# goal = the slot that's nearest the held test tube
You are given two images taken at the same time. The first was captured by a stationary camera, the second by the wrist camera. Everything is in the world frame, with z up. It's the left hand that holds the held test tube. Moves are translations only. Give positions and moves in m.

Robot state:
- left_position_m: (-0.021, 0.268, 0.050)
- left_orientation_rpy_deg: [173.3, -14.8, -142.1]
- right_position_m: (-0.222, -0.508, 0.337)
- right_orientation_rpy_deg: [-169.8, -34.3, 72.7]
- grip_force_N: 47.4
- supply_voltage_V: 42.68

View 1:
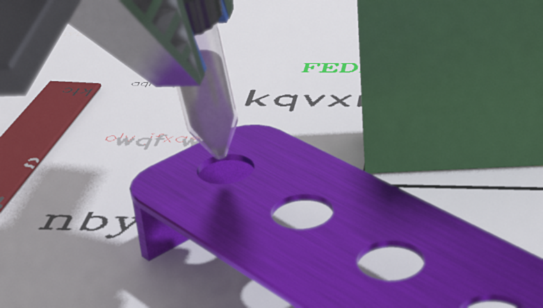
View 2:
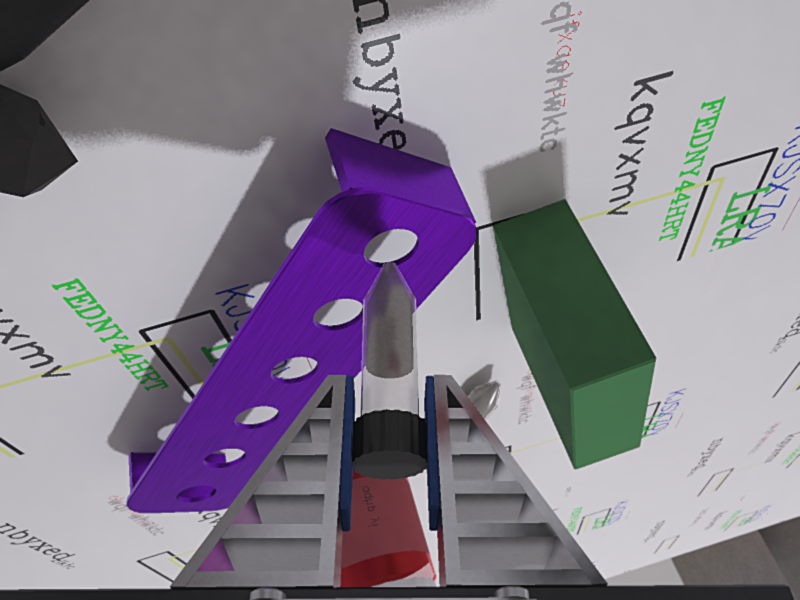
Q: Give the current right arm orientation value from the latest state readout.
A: [-169.8, -34.3, 72.7]

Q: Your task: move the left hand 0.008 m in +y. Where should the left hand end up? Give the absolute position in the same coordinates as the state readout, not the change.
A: (-0.021, 0.276, 0.050)
